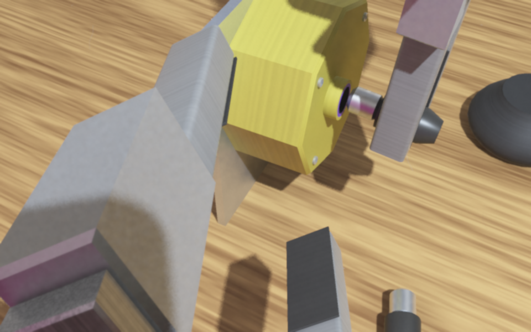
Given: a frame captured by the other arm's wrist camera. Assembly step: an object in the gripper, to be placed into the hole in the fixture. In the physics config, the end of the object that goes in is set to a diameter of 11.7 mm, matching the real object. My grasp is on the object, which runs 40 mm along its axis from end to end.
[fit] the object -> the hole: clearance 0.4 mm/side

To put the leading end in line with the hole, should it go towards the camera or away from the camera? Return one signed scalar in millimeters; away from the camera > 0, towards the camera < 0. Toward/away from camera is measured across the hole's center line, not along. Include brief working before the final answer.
Leading end at [350, 97], hole at [344, 100]
Gap along the axis ≈ 2.9 mm
Pushed straight in, it lands at [344, 95]
Its miss has a component of 1.3 px towards the camera
Scale that way ≈ 0.53 px/mm
Offset = 1.3 / 0.53 = 2.5 mm
Answer: 2.5
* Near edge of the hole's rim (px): [340, 99]
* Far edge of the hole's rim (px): [347, 101]
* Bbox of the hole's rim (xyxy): [338, 86, 349, 113]
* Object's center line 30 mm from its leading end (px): [416, 123]
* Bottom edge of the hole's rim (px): [339, 113]
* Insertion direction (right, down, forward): [-0.90, -0.32, 0.31]
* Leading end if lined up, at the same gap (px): [350, 102]
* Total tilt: 6°
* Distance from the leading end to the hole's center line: 3.1 mm
